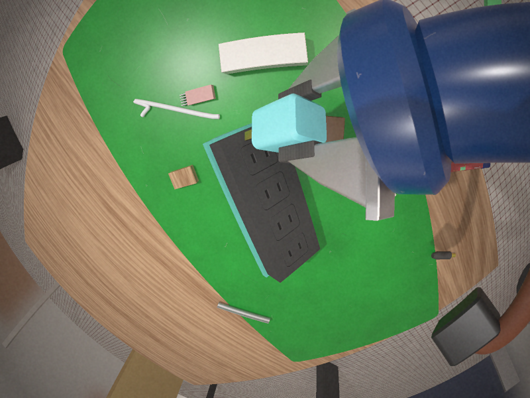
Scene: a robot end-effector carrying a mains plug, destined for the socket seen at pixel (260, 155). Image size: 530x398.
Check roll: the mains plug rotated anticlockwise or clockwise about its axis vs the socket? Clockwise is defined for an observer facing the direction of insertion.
Clockwise

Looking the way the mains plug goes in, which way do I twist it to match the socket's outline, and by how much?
Counterclockwise, 28°

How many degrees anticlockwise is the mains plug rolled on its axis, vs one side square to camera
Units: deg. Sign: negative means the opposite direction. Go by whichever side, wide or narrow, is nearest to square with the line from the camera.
-24

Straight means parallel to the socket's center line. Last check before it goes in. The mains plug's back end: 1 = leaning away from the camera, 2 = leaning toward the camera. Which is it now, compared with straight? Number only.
1

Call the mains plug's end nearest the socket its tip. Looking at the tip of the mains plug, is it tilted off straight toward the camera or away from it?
Toward

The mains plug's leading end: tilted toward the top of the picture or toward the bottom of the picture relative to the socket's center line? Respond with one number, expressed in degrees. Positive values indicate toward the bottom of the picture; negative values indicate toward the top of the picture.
4

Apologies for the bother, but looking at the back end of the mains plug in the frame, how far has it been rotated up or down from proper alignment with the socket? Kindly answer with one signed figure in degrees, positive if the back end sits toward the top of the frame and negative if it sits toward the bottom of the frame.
+4°

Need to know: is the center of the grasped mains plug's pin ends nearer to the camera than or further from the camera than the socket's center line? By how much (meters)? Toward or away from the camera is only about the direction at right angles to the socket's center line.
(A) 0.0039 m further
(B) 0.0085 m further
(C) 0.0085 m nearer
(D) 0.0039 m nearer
C

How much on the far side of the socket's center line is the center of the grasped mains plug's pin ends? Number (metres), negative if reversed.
-0.0085
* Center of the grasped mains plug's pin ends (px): (252, 137)
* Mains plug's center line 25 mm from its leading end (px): (275, 130)
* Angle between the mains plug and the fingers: 0 degrees
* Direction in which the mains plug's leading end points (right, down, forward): [-0.62, -0.02, 0.79]
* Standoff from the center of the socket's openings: 0.0070 m
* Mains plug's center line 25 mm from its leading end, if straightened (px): (272, 133)
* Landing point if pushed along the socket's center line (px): (248, 138)
